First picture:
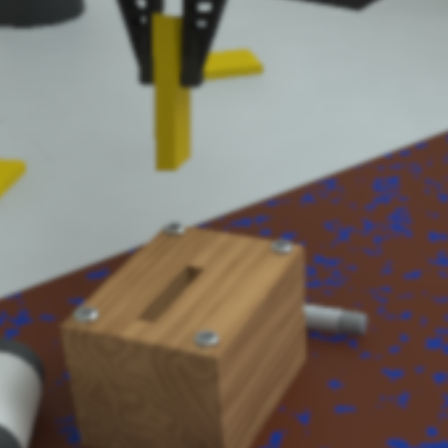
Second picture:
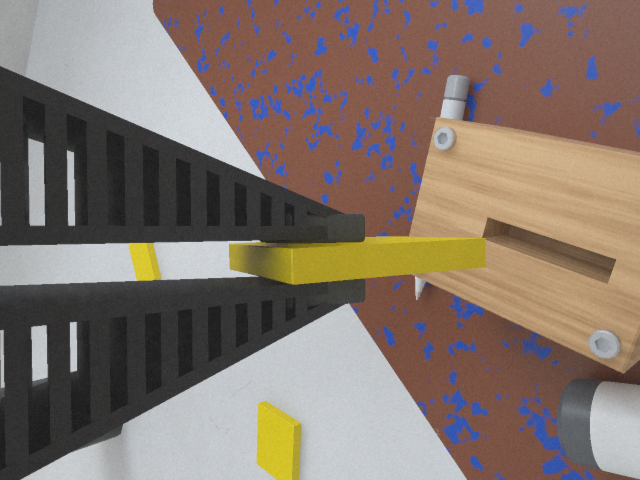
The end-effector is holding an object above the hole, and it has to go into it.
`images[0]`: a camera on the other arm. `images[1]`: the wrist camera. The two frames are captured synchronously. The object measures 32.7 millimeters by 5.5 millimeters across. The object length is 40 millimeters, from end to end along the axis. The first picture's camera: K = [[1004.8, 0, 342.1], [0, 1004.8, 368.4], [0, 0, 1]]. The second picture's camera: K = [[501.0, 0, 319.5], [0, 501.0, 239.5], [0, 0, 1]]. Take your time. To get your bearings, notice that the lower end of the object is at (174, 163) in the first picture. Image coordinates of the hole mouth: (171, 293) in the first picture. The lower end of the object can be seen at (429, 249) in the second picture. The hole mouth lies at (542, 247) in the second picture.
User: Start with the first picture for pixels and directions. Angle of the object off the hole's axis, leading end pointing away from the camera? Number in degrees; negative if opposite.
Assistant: -15.8
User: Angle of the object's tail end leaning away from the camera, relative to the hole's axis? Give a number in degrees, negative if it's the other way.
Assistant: 15.8
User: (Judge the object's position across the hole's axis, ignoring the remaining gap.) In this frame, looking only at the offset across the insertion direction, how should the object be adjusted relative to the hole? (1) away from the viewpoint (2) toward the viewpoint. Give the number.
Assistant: 2
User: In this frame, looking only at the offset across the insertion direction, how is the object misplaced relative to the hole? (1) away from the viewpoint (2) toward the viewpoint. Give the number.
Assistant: 1
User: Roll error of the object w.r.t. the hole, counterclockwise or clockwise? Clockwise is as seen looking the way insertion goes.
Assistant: Counterclockwise
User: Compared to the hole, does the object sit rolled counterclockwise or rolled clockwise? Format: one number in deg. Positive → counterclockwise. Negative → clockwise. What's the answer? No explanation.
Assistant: 19.0
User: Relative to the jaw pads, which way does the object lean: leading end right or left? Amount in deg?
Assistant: 1.6° right
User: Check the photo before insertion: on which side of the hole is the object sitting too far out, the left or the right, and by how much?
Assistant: The right, 4.6 mm
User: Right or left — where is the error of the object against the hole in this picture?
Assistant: Right
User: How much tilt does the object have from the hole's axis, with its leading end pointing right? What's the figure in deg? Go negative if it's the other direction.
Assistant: -5.2
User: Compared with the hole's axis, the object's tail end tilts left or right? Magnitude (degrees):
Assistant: 5.2° right
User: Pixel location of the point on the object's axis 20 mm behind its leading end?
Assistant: (173, 90)
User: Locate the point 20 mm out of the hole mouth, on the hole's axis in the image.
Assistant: (165, 233)
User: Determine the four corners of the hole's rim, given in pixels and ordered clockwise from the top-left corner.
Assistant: (187, 265), (205, 268), (155, 323), (135, 319)
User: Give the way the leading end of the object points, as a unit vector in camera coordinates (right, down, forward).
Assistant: [-0.04, 0.95, 0.32]
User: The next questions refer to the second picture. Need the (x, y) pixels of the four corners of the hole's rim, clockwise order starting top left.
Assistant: (487, 217), (616, 259), (607, 284), (481, 238)
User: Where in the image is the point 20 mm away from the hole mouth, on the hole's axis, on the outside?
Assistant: (506, 256)
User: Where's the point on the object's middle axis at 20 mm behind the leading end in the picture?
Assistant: (349, 254)
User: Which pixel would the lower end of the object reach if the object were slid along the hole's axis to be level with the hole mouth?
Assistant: (510, 235)
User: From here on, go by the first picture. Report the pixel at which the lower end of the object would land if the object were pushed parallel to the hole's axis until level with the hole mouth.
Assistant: (185, 278)
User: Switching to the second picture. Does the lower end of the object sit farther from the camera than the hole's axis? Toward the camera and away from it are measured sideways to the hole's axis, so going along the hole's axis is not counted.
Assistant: Yes
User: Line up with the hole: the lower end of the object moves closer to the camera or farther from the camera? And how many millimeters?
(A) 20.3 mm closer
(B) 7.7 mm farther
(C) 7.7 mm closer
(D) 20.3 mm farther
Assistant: C
